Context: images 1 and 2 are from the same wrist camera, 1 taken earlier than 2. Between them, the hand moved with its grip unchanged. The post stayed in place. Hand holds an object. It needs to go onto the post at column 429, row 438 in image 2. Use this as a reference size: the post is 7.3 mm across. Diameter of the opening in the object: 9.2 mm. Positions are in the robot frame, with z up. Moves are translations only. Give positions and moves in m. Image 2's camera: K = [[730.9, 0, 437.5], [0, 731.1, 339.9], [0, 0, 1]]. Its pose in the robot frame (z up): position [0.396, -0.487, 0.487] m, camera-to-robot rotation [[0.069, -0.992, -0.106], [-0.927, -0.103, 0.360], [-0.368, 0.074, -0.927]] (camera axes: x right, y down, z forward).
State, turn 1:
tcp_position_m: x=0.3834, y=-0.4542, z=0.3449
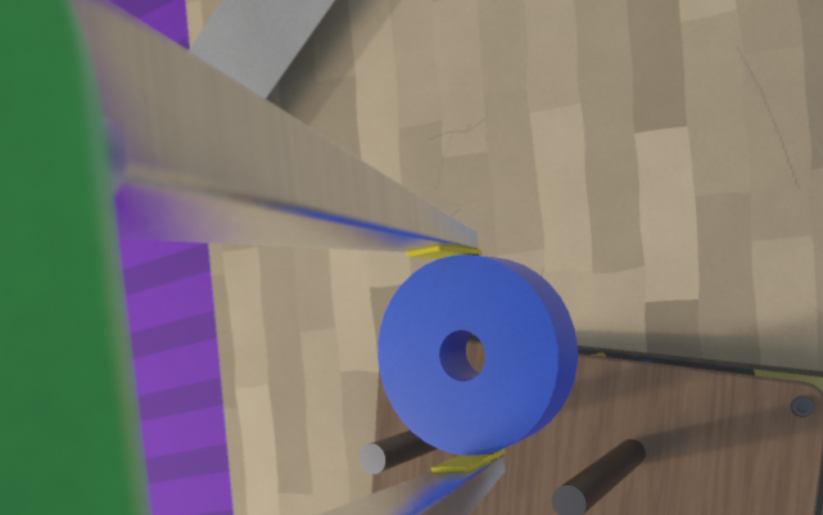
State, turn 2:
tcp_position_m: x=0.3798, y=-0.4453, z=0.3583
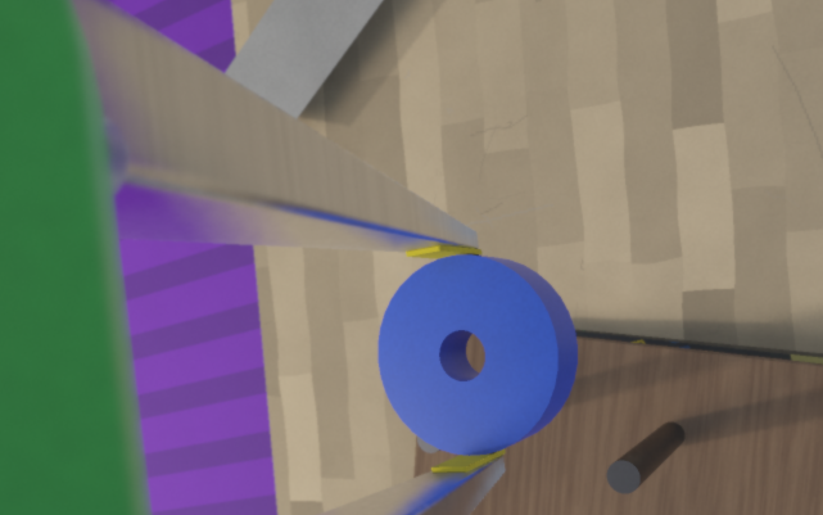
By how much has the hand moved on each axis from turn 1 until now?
x=-0.0036, y=0.0089, z=0.0134
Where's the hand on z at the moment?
0.3583 m
